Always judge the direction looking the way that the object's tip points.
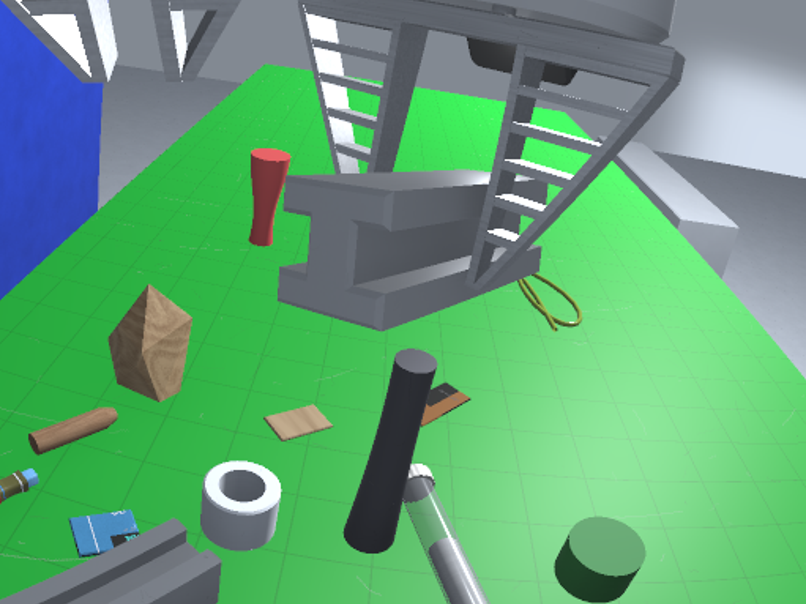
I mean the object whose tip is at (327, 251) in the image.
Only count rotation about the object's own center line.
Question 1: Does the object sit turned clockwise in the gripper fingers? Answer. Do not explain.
yes
